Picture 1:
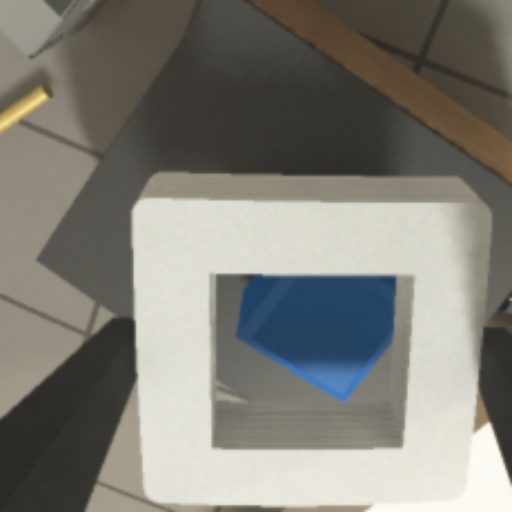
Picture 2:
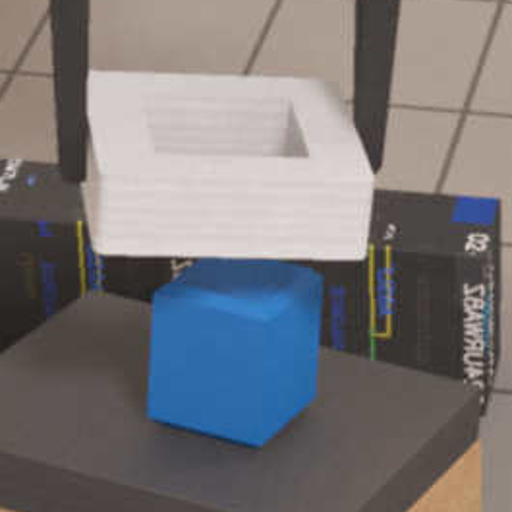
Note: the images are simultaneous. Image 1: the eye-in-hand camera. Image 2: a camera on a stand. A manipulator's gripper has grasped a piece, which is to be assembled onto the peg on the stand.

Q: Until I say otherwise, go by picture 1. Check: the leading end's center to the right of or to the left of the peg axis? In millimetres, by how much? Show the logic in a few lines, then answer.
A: Leading end at x=305, y=324, peg at x=328, y=326
Gap along the axis ≈ 12.5 mm
Pushed straight on, it lands at x=304, y=297
Its miss has a component of 22.0 px left
Scale that way ≈ 5.77 px/mm
Offset = 22.0 / 5.77 = 3.8 mm
=> left, 3.8 mm

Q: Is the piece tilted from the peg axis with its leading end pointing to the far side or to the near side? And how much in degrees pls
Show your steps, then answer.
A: Leading end at x=305, y=324
10 mm back along its center line: x=308, y=351
If it were straight, that would be at x=306, y=349
The difference has a component of 1.5 px to the far side
At about 6.07 px/mm, that's 1.5 / 6.07 = 0.2 mm
Its tail end leans asin(0.2 / 10) = 1° that way, so its leading end points to the near side
=> near side, 1 degree

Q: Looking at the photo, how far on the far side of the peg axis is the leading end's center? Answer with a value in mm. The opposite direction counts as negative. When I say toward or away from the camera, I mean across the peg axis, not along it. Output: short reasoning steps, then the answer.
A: Picture 1: leading end at x=305, y=324, peg at x=328, y=326
Picture 2: leading end at x=216, y=201, peg at x=239, y=275
Let g be the gap along the axis, d the offset away from picture 1's camera, and s the offset to the right in picture 1
s ≈ -3.8 mm
In picture 1 it looks -0.6 mm out along the axis: 0.38 g + 0.92 d + 0.03 s = -0.6
In picture 2 it looks 13.3 mm out along the axis: 0.91 g - 0.39 d + 0.09 s = 13.3
Solving: g = 12.5 mm, d = -5.7 mm
=> -5.7

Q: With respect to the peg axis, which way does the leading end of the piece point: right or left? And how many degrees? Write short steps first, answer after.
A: Leading end at x=305, y=324
10 mm back along its center line: x=308, y=351
If it were straight, that would be at x=306, y=349
The difference has a component of 2.0 px right
At about 6.77 px/mm, that's 2.0 / 6.77 = 0.3 mm
Its tail end leans asin(0.3 / 10) = 2° that way, so its leading end points left
=> left, 2 degrees

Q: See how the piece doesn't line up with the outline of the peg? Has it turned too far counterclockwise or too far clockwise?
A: counterclockwise
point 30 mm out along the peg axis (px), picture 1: x=336, y=404
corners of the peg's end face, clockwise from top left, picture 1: x=314, y=253, x=406, y=312, x=341, y=394, x=250, y=339
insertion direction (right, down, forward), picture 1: [-0.04, -0.06, 1.00]
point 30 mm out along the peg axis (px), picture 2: x=248, y=124
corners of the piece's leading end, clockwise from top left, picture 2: x=73, y=145, x=329, y=152, x=367, y=261, x=93, y=255
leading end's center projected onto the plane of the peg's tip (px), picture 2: x=213, y=263

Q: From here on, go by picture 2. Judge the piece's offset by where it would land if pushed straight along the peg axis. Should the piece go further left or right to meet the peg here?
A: right

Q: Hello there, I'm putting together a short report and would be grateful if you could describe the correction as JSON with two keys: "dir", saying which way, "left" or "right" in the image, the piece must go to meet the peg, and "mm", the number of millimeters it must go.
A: {"dir": "right", "mm": 5.0}

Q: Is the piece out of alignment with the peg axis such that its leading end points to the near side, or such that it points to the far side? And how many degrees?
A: far side, 1 degree
